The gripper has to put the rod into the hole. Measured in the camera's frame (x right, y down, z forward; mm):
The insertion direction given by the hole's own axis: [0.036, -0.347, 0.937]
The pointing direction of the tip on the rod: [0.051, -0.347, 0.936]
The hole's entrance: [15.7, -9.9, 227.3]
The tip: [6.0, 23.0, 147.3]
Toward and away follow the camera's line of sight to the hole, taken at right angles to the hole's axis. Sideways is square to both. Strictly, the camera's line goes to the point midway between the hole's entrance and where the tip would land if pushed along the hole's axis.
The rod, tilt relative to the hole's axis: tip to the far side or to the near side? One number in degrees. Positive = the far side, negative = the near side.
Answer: 0
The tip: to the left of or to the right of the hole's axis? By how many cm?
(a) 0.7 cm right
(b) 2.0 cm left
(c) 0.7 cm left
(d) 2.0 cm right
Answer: c
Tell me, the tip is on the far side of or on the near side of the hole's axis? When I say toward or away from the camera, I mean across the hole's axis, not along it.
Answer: Far side
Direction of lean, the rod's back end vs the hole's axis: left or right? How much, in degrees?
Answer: Left, 1°
